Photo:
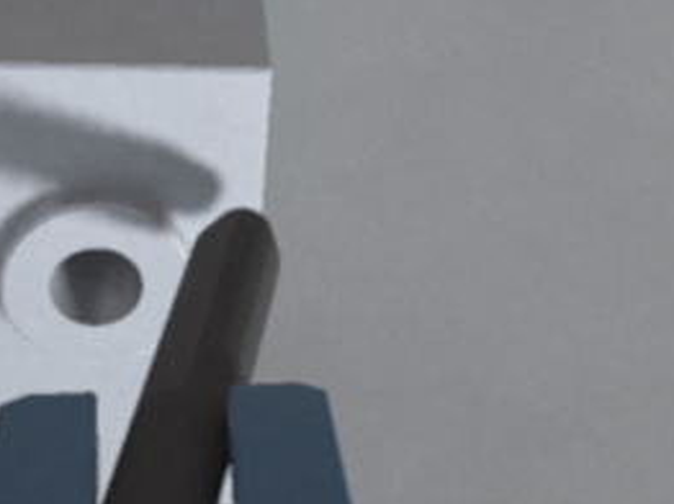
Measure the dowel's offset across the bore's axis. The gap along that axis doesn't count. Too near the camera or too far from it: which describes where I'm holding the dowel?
Too near the camera.
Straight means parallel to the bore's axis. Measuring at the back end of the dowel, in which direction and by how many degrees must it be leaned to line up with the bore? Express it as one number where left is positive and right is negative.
-11°
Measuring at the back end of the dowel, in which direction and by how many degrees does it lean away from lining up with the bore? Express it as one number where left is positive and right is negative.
+11°
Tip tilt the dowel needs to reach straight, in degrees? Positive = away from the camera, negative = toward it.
-9°
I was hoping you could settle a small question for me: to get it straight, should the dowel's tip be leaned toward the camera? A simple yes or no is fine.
Yes
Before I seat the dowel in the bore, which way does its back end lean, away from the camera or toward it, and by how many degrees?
Toward the camera, by 9 degrees.
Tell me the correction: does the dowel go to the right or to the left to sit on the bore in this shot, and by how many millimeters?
To the left, 12.4 millimeters
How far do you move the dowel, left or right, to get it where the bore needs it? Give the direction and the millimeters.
12.4 mm left
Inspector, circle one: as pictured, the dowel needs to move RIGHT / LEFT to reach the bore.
Left
